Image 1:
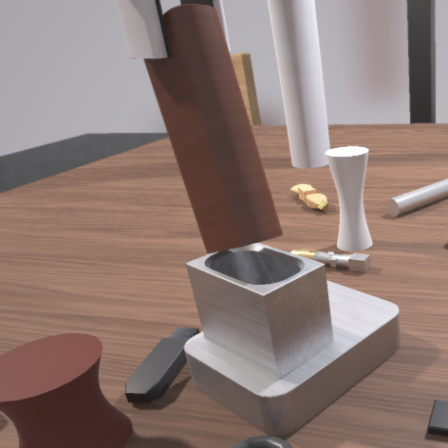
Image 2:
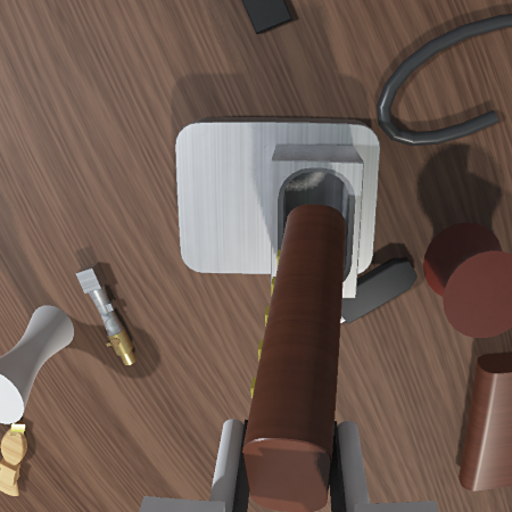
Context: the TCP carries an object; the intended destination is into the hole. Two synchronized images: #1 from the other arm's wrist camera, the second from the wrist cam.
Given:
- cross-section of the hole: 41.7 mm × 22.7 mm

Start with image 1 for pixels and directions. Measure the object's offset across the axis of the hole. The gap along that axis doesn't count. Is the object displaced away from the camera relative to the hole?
Yes
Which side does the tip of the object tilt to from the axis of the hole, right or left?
Right
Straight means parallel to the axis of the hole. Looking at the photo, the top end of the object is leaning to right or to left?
left
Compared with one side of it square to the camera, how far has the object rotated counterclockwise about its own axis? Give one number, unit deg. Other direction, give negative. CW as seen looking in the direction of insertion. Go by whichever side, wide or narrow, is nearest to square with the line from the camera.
32
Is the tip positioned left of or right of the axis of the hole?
Left
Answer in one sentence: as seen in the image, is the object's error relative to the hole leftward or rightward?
Its error is leftward.
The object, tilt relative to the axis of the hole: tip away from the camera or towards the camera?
Towards
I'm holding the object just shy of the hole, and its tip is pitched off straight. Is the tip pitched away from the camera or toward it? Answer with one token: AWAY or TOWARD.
TOWARD
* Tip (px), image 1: (244, 244)
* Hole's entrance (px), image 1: (253, 263)
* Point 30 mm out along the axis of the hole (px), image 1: (240, 190)
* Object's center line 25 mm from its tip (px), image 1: (225, 183)
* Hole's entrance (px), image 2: (315, 232)
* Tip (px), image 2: (315, 251)
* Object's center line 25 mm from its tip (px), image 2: (309, 303)
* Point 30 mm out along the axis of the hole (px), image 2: (318, 263)
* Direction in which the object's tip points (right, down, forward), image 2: [0.09, -0.66, 0.74]
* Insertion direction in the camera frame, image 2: [-0.01, -0.38, 0.92]
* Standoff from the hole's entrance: 0.0070 m
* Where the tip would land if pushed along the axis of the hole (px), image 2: (314, 244)
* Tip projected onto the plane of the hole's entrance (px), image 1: (247, 260)
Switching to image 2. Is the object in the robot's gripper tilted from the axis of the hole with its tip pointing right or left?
Right
